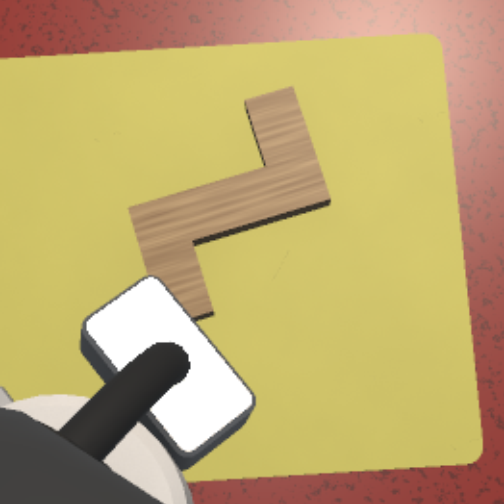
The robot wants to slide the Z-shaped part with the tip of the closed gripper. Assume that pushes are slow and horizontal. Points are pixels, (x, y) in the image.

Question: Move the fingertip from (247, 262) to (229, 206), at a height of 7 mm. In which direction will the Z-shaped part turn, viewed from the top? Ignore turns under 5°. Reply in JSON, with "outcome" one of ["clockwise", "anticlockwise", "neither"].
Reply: {"outcome": "neither"}
